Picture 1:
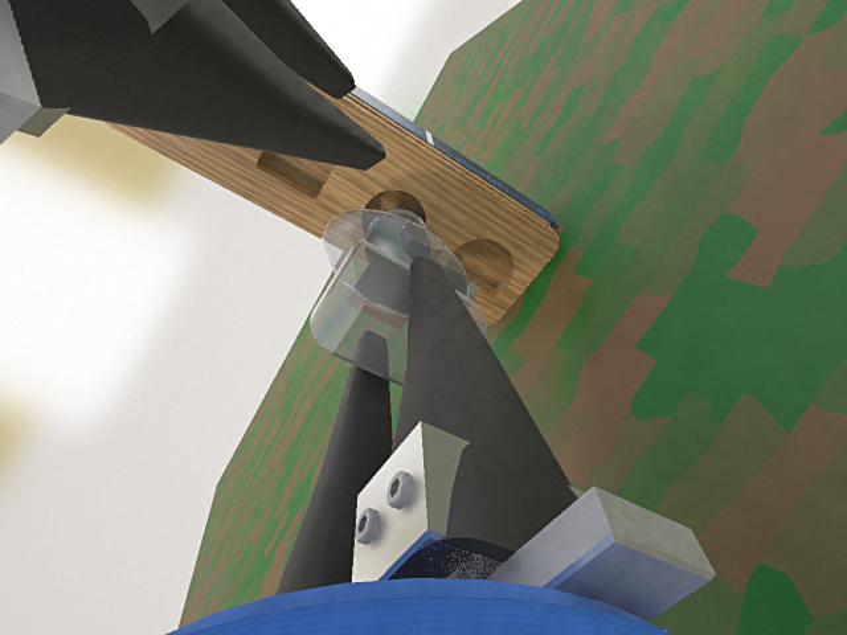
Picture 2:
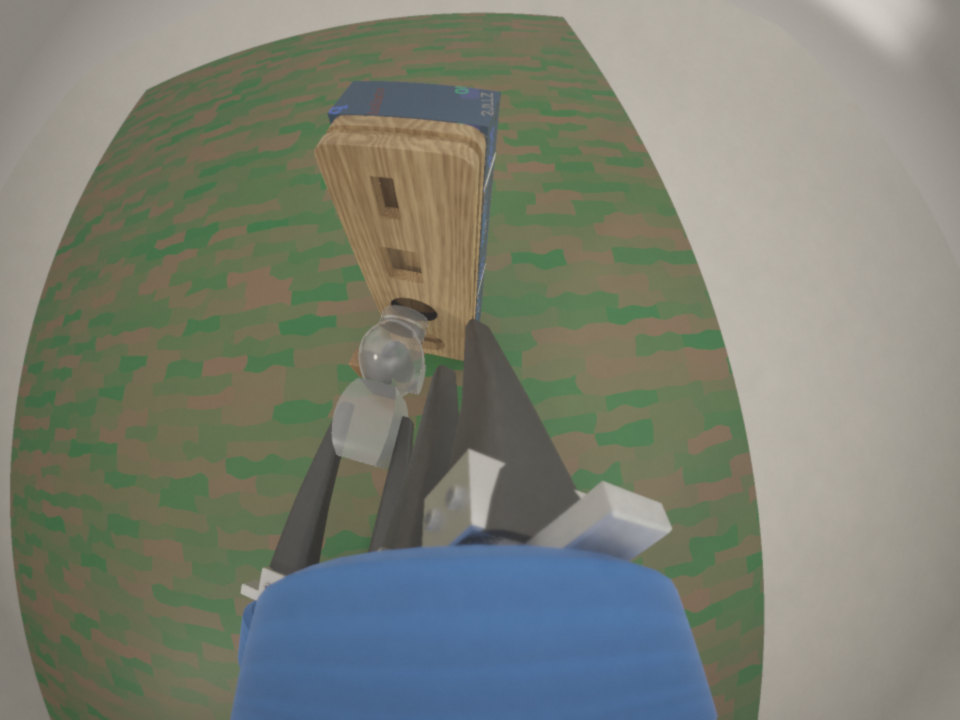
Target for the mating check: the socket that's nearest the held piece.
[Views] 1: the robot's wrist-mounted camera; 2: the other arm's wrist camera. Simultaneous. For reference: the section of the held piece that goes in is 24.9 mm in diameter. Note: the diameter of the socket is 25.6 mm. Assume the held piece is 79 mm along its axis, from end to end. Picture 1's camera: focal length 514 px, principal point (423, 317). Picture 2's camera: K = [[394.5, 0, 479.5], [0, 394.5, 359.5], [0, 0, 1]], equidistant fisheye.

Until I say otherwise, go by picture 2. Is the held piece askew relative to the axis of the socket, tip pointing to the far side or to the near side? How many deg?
0°
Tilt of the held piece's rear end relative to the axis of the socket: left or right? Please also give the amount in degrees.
0°
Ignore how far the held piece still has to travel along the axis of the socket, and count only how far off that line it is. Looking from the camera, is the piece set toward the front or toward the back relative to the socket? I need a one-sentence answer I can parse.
It is set toward the back.
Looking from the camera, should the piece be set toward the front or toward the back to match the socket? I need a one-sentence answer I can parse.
It should be set toward the front.
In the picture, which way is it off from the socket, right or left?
left
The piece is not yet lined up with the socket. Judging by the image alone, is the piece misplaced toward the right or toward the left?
Toward the left
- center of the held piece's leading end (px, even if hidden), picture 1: (397, 237)
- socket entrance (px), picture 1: (394, 221)
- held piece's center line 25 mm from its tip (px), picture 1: (398, 265)
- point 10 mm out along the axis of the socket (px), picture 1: (394, 231)
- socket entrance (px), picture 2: (413, 309)
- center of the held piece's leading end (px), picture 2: (406, 316)
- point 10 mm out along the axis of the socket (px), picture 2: (408, 327)
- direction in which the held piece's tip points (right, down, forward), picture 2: [0.21, -0.92, 0.32]
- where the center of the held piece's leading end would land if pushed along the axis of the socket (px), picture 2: (407, 312)
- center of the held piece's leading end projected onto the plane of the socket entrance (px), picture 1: (397, 235)
